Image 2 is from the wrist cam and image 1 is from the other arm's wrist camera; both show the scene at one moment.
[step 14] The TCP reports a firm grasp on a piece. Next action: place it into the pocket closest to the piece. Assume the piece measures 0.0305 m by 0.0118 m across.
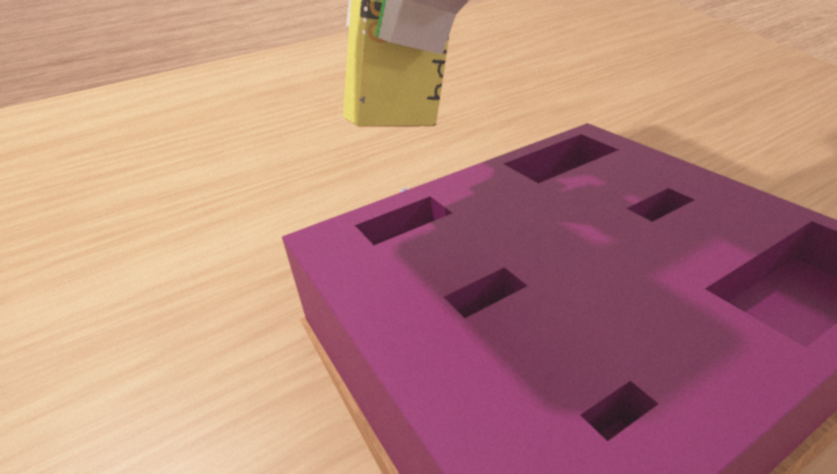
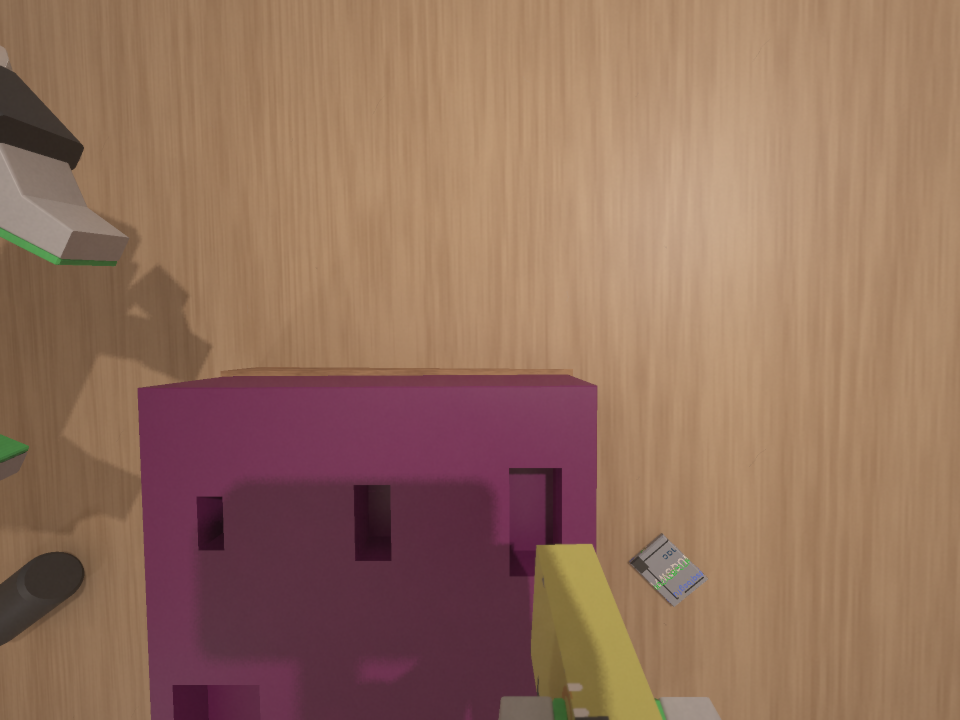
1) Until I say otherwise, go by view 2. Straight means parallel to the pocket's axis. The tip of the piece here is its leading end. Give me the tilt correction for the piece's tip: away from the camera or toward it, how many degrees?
Away from the camera, 15°
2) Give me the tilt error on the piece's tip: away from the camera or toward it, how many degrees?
Toward the camera, 15°
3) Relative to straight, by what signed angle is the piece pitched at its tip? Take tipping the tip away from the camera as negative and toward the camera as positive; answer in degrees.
+15°
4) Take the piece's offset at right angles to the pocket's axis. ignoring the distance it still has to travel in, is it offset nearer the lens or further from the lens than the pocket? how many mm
nearer the lens, 1.0 mm
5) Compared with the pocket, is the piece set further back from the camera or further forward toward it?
Further forward
